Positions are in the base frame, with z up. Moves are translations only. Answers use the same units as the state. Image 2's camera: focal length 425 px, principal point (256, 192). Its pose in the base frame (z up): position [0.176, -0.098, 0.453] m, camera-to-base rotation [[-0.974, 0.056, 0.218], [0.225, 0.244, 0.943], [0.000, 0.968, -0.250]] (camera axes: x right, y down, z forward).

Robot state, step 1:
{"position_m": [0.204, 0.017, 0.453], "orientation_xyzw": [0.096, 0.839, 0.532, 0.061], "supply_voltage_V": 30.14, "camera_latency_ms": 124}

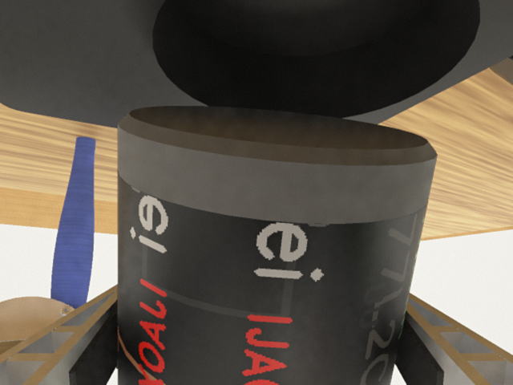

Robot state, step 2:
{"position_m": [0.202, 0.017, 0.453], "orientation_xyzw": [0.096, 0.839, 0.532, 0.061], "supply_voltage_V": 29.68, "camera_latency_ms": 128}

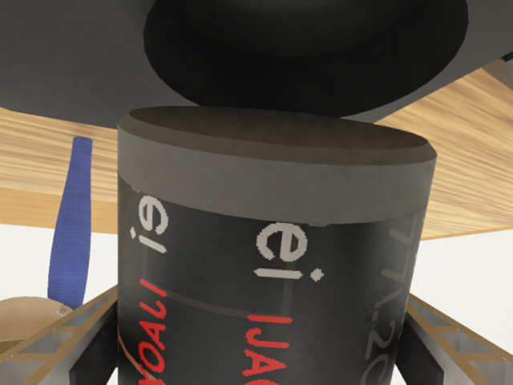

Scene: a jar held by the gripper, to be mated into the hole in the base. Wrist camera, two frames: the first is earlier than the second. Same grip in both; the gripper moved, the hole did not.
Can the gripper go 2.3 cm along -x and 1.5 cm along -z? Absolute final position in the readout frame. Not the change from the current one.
[0.179, 0.017, 0.438]
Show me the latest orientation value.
[0.096, 0.839, 0.532, 0.061]
